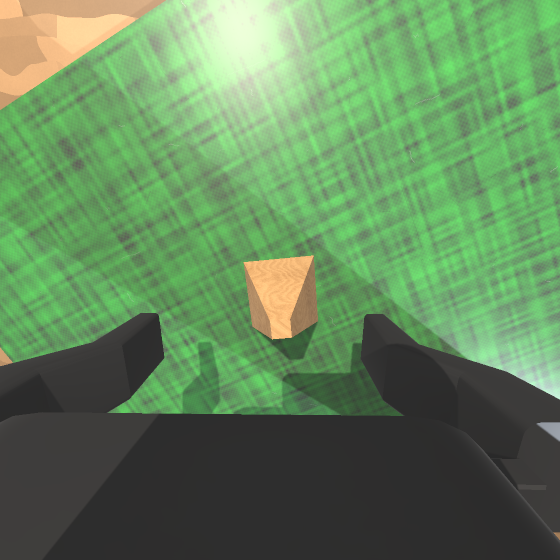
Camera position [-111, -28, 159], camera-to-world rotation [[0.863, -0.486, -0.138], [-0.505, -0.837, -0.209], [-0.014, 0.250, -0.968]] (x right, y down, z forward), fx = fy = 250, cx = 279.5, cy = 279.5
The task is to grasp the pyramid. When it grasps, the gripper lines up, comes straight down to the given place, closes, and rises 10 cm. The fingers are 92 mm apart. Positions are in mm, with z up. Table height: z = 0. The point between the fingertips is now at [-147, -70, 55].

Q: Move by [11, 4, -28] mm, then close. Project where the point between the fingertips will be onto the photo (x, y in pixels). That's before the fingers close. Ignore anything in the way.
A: [278, 298]

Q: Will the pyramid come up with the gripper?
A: Yes

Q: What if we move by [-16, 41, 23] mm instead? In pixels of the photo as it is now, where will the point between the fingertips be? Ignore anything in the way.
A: [153, 298]

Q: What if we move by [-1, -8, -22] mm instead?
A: [271, 330]

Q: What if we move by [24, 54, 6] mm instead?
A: [240, 202]

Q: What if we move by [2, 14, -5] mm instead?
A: [250, 306]

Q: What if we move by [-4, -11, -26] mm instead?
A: [270, 334]

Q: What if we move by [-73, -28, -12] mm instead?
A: [179, 424]
